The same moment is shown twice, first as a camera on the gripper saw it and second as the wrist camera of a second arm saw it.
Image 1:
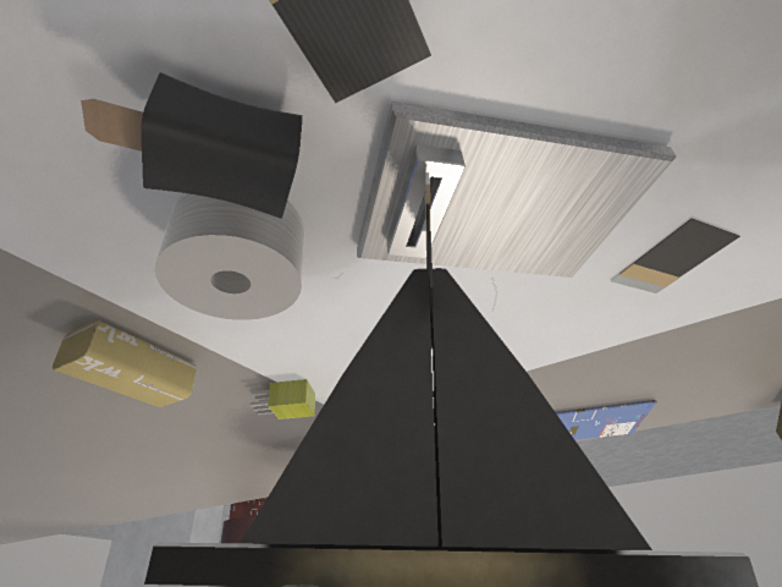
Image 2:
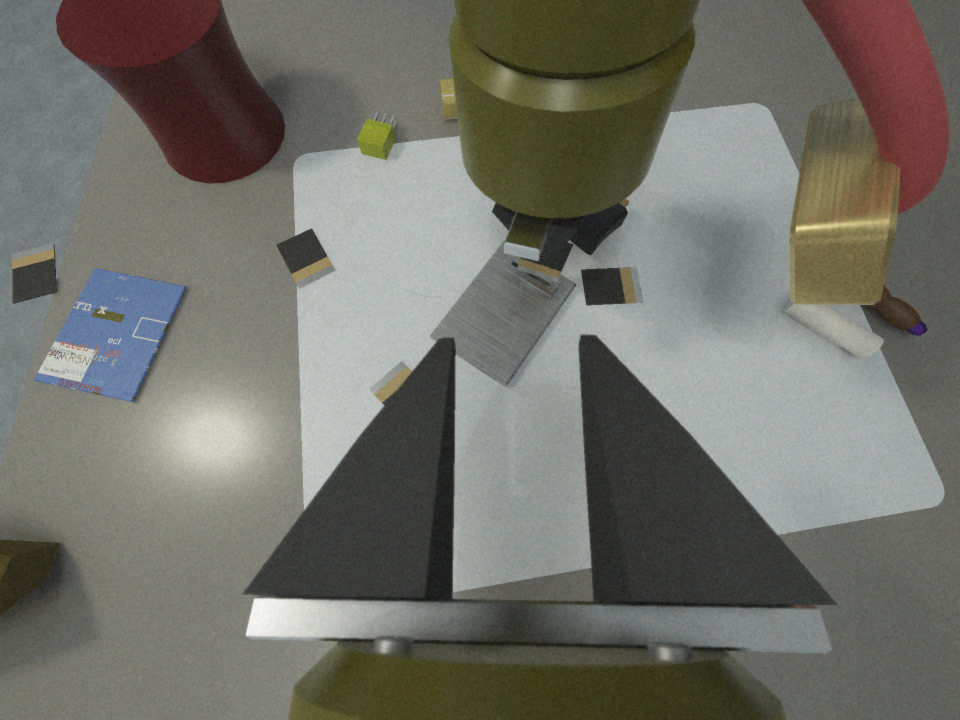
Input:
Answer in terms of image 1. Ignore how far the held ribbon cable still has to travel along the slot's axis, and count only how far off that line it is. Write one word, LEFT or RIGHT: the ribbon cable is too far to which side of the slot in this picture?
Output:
RIGHT
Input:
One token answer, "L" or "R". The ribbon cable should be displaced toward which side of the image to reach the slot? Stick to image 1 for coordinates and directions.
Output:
L
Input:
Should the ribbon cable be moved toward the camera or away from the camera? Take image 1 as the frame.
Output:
away from the camera
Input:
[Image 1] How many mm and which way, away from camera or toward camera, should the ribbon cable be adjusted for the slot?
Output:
3.2 mm away from the camera.
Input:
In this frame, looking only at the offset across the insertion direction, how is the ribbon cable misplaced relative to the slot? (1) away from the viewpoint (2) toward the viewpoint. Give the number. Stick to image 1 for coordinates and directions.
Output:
2
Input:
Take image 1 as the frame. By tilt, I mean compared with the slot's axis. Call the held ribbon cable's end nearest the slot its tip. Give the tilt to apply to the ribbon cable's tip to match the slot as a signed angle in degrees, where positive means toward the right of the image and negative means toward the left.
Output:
-5°
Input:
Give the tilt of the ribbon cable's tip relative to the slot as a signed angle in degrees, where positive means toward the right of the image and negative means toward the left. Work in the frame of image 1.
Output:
+5°
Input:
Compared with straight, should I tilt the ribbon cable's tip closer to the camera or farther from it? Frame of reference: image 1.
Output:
Closer to the camera.
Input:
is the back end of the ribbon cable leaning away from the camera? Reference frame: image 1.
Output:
no
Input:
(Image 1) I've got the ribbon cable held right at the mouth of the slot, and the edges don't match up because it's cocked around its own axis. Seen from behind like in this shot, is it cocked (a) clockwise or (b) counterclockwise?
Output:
b
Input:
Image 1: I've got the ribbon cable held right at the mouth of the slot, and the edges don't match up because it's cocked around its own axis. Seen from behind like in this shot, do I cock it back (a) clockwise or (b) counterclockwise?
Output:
a
